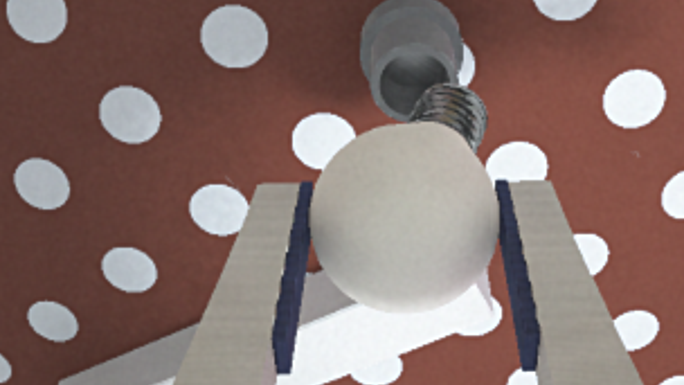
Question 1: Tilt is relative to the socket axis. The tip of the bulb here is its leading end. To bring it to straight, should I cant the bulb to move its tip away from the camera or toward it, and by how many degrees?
Tip away from the camera, 4°
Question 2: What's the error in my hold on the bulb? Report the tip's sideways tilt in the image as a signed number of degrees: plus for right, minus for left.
19°
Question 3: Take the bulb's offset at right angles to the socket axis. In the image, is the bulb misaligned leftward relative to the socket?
No
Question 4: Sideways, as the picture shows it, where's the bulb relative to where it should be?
Too far right
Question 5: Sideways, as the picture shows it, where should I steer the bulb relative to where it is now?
Further left
